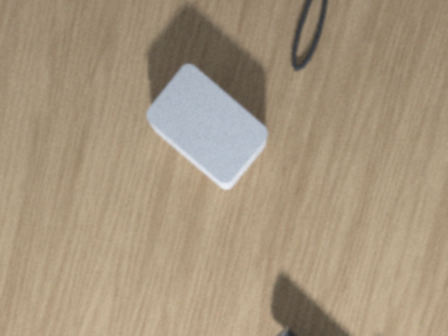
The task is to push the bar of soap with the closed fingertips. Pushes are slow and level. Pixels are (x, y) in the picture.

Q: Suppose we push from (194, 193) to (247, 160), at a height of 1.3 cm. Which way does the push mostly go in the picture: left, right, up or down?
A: right

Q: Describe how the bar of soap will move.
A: It slides, and turns counterclockwise by about 35° (seen from above).
